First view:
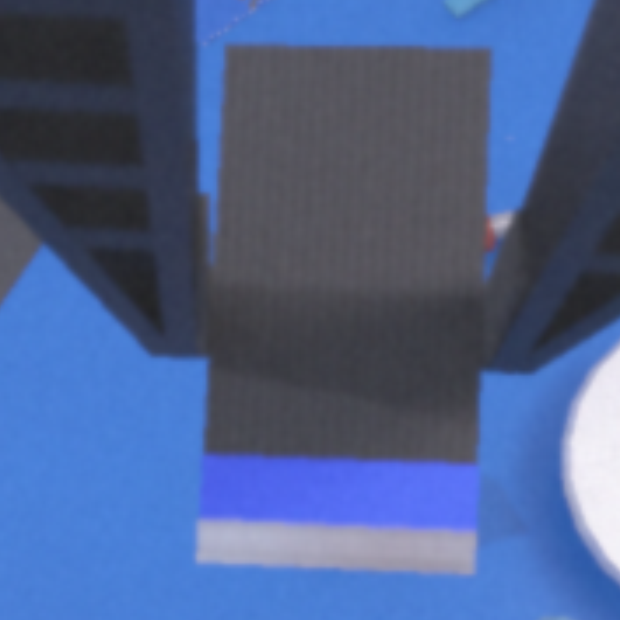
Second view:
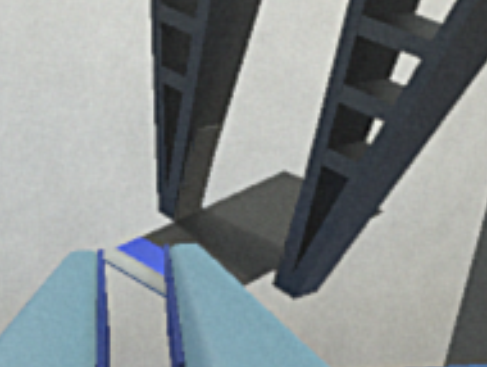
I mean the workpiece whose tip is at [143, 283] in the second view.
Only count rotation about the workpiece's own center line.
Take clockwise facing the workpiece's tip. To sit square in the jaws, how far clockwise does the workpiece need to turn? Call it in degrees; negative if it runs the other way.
6.3
